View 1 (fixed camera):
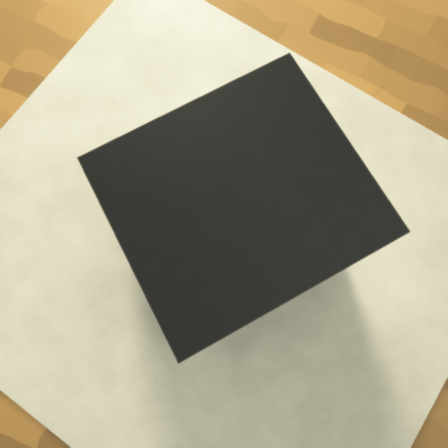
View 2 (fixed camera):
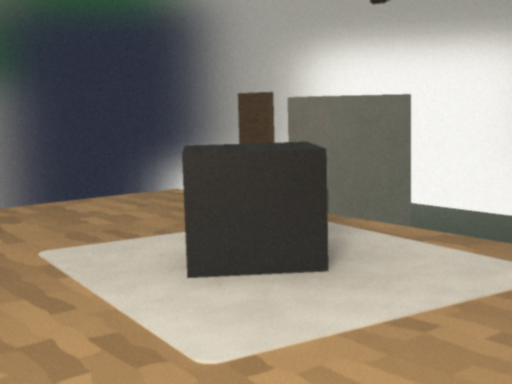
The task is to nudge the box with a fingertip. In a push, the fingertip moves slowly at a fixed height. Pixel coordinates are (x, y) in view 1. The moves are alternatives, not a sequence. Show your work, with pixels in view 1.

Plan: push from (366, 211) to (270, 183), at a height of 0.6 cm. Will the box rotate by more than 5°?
Center of mass: (236, 220)
Looking along the push, its line passes 4.2 cm right of the center of mass.
Pushing on the right turns it counterclockwise.
Answer: Yes

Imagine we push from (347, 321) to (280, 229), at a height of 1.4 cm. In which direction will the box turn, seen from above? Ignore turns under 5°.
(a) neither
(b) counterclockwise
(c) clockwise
Center of mass: (236, 220)
Looking along the push, its line passes 2.5 cm right of the center of mass.
Pushing on the right turns it counterclockwise.
Answer: b
